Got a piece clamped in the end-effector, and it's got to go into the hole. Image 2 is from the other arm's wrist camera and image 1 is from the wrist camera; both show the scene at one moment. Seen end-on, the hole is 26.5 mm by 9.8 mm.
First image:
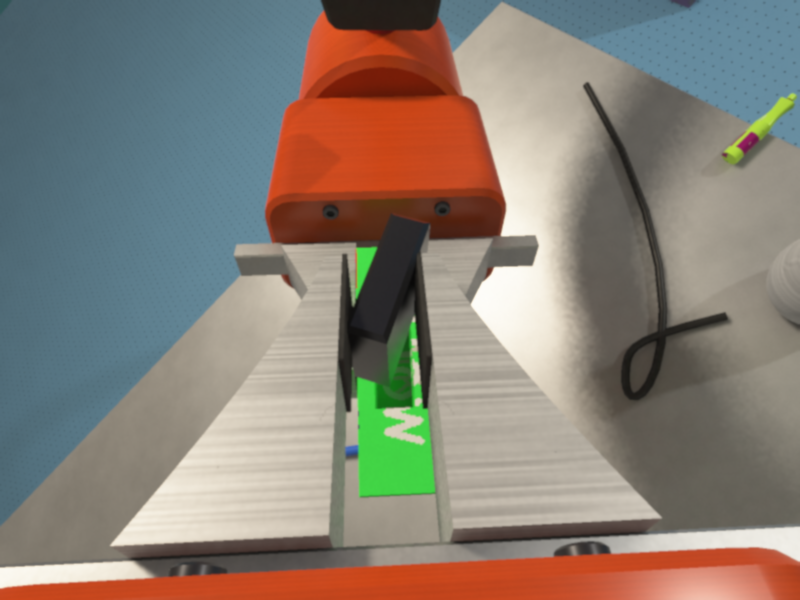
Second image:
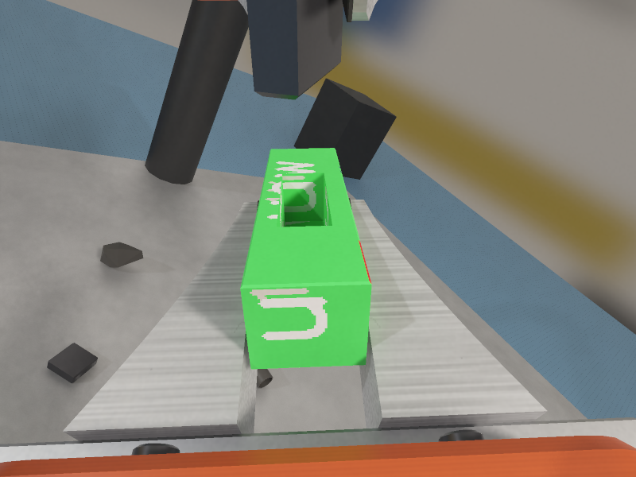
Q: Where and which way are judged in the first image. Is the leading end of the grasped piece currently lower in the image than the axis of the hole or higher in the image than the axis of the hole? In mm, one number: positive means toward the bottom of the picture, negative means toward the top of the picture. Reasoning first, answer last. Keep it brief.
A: Leading end at [391, 330], hole at [393, 354]
Gap along the axis ≈ 22.0 mm
Pushed straight in, it lands at [391, 355]
Its miss has a component of 1.0 px toward the bottom of the picture
Scale that way ≈ 3.88 px/mm
Offset = 1.0 / 3.88 = 0.3 mm
Final answer: 0.3
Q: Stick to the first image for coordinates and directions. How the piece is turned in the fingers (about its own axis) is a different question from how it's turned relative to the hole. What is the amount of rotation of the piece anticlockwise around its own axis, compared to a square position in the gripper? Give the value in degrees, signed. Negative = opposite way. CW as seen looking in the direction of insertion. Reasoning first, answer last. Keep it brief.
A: Across its leading end, its midline runs from [379, 326] to [403, 334]
Square in the fingers, that would run from [378, 330] to [404, 329]
So it's rolled about 20° clockwise
Final answer: -20
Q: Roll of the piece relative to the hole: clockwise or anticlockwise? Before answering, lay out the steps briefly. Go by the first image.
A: Across its leading end, its midline runs from [379, 326] to [403, 334]
Matched to the hole, that would run from [378, 330] to [404, 329]
So it's rolled about 20° clockwise
Final answer: clockwise
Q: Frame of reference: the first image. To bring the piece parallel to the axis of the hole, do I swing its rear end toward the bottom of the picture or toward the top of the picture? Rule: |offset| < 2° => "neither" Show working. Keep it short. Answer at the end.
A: Leading end at [391, 330]
20 mm back along its center line: [389, 284]
If it were straight, that would be at [391, 296]
The difference has a component of 12.2 px toward the top of the picture
At about 5.4 px/mm, that's 12.2 / 5.4 = 2.3 mm
Its rear end leans asin(2.3 / 20) = 7° that way, so its leading end points toward the bottom of the picture
Final answer: down
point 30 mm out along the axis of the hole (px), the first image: [393, 317]
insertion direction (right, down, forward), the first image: [-0.02, 0.35, 0.94]
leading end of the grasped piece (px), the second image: [302, 80]
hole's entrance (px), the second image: [303, 195]
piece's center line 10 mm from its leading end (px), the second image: [302, 15]
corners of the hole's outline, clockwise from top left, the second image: [282, 173], [324, 172], [332, 225], [276, 227]
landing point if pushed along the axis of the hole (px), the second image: [305, 195]
